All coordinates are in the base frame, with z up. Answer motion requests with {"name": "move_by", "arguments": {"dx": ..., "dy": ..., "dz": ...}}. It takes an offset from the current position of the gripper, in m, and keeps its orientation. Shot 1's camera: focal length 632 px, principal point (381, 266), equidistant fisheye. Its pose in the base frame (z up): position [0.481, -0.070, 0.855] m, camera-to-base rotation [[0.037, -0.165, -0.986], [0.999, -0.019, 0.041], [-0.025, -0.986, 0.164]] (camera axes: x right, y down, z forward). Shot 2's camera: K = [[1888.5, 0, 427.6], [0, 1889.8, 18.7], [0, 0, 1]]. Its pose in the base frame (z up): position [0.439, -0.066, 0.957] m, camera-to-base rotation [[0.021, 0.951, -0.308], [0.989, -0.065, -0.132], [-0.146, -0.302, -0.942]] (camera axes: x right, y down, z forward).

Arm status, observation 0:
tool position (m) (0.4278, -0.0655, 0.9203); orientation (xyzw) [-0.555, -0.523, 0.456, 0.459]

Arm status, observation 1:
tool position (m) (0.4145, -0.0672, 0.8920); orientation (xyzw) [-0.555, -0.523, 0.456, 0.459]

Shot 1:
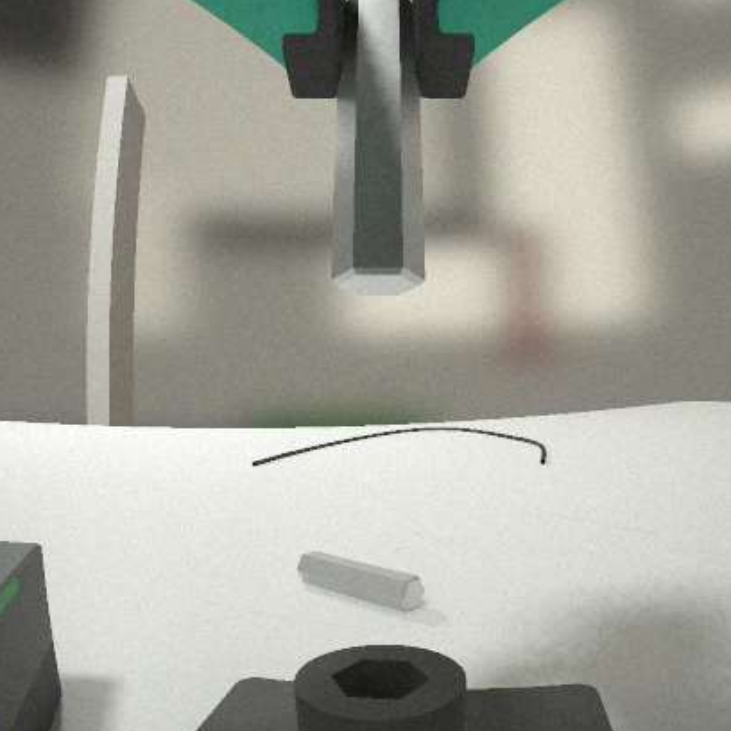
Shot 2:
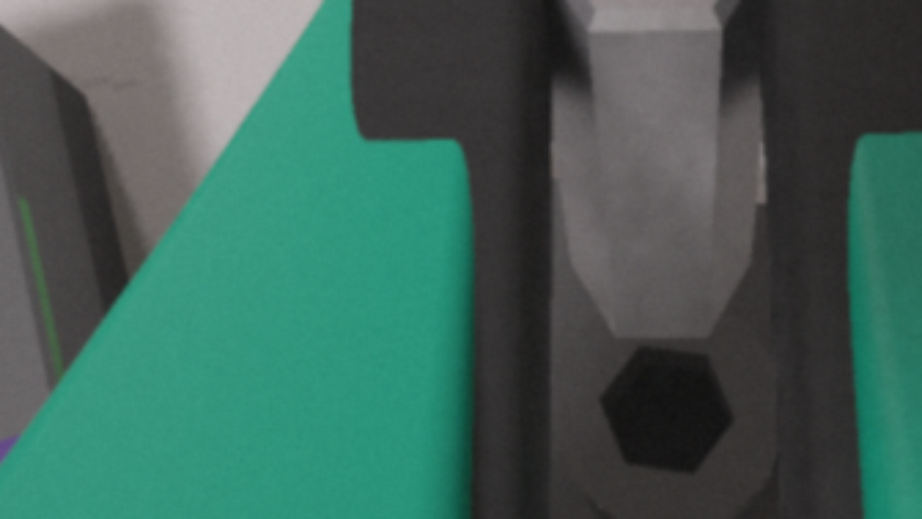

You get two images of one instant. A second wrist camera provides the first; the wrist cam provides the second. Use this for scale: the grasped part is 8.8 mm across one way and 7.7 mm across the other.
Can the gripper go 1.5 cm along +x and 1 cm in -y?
{"name": "move_by", "arguments": {"dx": 0.0150, "dy": -0.0100, "dz": 0.0000}}
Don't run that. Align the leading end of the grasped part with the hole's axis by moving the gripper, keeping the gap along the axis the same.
{"name": "move_by", "arguments": {"dx": 0.0031, "dy": -0.0009, "dz": 0.0000}}
